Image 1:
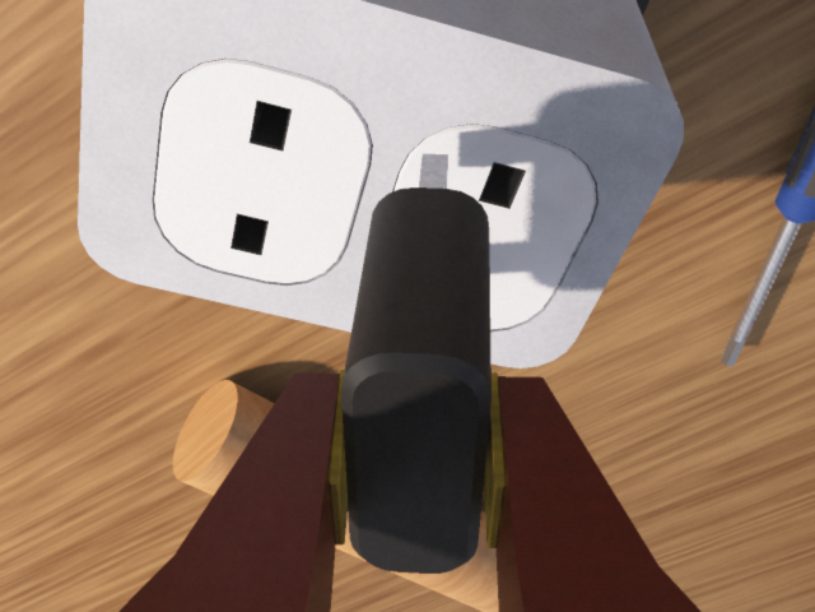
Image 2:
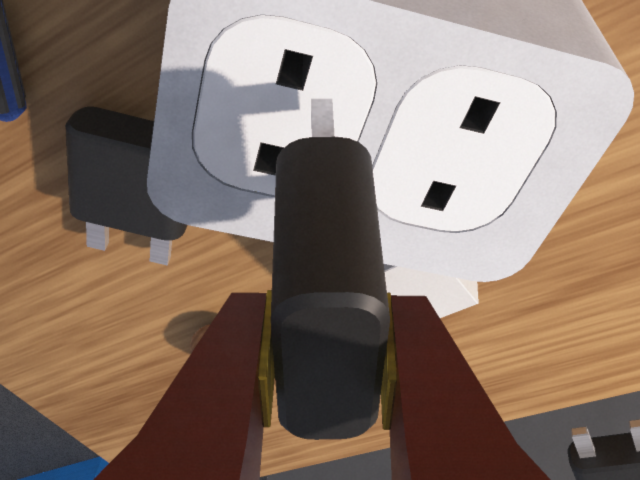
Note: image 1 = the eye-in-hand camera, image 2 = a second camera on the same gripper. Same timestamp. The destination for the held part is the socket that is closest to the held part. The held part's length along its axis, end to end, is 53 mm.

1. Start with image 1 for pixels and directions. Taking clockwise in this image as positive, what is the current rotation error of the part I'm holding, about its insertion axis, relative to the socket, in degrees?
-15°

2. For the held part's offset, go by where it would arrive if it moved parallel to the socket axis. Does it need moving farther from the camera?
Yes.

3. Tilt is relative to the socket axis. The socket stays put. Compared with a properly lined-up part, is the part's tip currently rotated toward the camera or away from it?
The tip is rotated 2° away from the camera.

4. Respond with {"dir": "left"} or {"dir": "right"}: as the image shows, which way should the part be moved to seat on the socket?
{"dir": "right"}

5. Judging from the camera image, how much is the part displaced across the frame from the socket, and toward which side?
7.9 mm toward the left

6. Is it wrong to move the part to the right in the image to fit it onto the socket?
No
